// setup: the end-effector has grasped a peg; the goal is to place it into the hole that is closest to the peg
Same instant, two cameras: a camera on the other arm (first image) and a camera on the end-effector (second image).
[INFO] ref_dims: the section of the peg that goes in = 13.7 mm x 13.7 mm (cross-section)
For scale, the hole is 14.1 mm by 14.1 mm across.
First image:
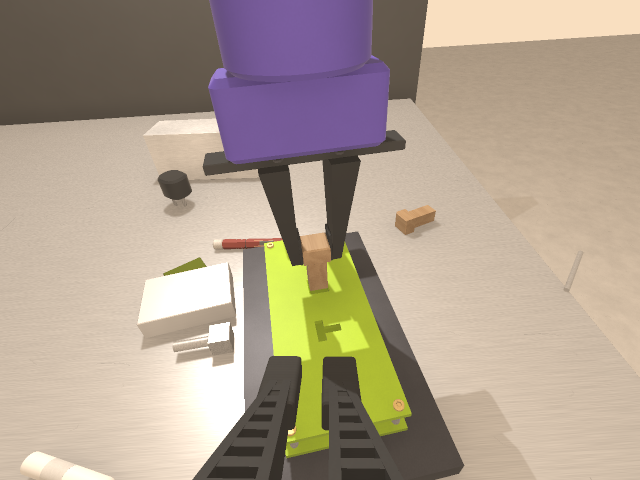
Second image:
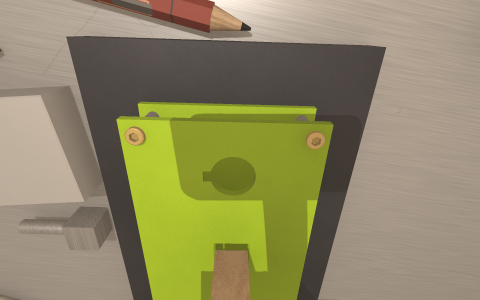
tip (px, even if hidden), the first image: [317, 283]
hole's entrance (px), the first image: [317, 285]
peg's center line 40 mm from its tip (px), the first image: [314, 243]
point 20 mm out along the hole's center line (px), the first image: [316, 267]
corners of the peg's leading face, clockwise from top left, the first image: [308, 279], [324, 276], [327, 288], [311, 290]
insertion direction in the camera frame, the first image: [0.05, 0.76, 0.64]
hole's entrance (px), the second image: [231, 256]
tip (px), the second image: [231, 260]
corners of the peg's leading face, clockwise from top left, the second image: [216, 250], [246, 250], [245, 270], [217, 270]
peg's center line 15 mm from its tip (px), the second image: [230, 293]
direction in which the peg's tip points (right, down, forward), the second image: [-0.02, -0.43, 0.90]
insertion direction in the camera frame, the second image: [-0.01, -0.44, 0.90]
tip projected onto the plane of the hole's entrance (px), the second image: [231, 256]
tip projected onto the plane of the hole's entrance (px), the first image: [317, 285]
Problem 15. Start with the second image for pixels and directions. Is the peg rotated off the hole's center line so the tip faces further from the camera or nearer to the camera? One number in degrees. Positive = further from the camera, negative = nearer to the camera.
0
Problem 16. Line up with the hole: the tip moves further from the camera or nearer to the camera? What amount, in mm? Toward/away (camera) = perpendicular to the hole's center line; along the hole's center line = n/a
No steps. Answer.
0.0 mm
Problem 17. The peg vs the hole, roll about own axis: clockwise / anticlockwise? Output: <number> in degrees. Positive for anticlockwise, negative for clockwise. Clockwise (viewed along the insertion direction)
0
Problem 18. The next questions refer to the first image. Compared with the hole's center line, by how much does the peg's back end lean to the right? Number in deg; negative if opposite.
0
